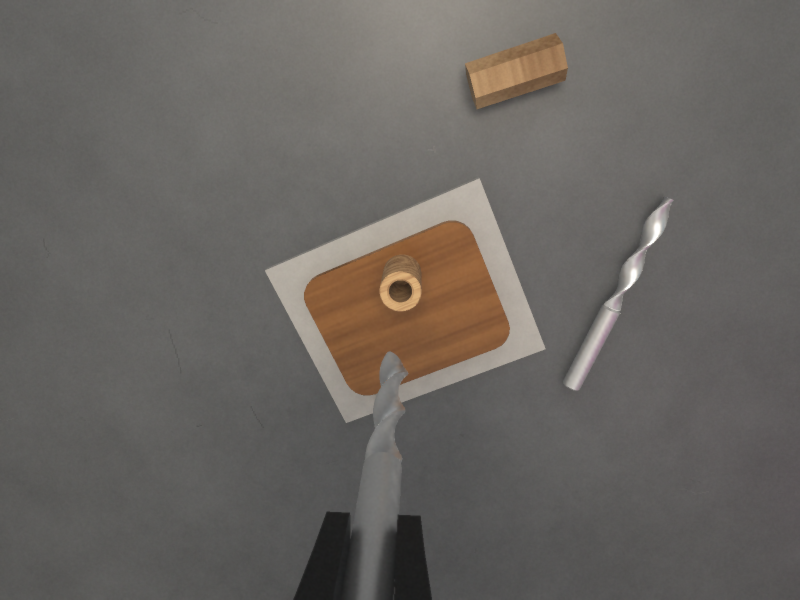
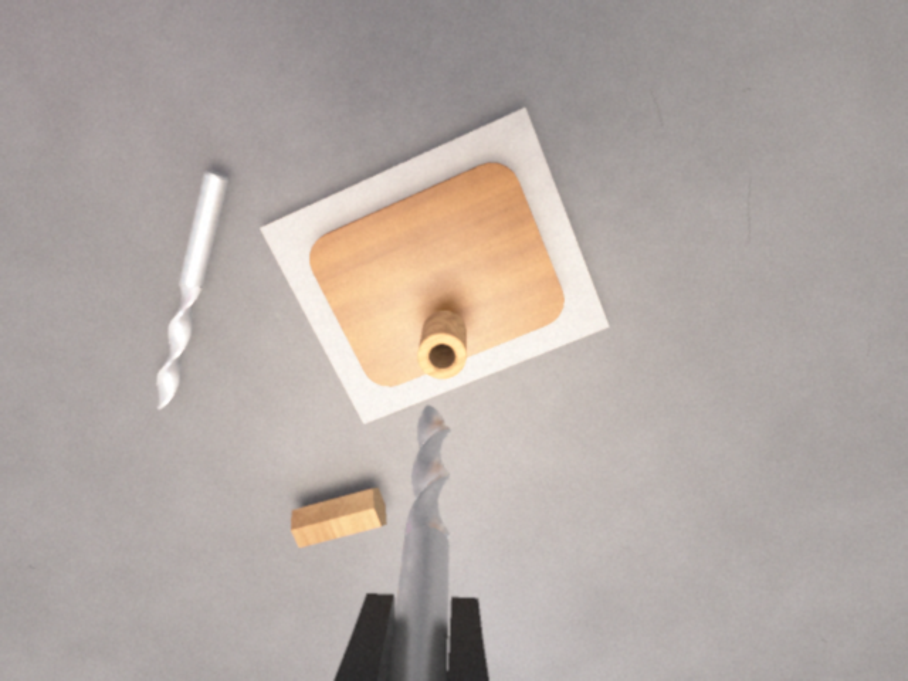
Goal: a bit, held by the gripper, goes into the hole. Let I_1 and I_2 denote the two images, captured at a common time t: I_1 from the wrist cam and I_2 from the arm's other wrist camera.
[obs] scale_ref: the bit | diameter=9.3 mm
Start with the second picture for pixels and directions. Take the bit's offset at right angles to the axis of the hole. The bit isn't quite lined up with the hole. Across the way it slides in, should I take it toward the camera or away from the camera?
away
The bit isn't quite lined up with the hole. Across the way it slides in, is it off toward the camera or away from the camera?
toward
